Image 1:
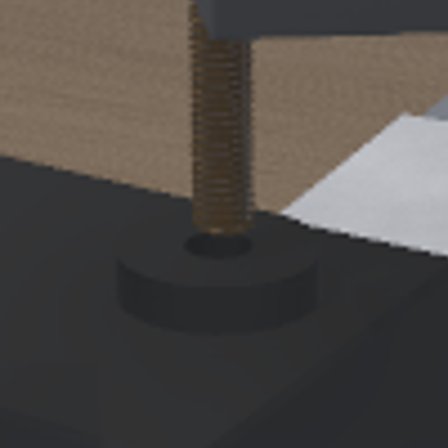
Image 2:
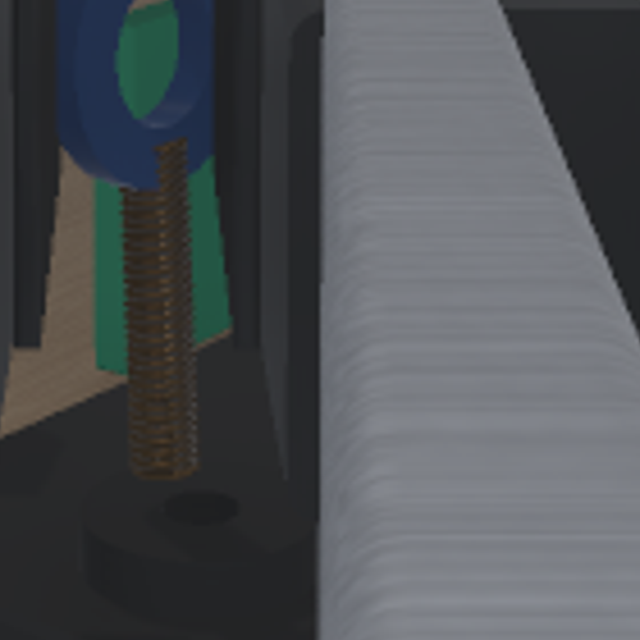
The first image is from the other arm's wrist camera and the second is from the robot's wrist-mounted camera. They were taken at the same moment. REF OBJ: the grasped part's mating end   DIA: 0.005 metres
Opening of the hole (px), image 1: [218, 245]
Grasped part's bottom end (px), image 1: [223, 223]
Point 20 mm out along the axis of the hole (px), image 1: [218, 8]
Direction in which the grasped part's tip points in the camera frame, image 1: [0.01, 0.95, 0.30]
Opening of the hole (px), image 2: [200, 507]
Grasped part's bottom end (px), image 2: [165, 468]
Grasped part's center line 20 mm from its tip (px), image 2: [154, 187]
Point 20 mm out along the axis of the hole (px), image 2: [199, 229]
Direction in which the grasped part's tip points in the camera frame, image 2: [0.04, 1.00, 0.09]
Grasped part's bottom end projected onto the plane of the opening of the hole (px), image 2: [165, 508]
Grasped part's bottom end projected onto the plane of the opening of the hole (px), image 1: [223, 257]

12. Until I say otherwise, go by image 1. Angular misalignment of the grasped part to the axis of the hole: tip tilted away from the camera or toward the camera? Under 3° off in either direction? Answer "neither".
neither

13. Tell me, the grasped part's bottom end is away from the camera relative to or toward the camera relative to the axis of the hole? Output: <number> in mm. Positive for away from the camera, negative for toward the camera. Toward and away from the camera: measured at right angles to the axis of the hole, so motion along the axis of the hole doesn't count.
-2.4

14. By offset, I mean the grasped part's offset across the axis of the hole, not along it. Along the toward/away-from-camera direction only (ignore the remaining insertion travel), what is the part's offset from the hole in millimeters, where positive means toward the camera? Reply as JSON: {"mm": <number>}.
{"mm": 2.4}

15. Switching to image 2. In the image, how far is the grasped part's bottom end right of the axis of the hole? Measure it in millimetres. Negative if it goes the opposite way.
-2.5

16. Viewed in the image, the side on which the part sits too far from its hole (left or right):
Left
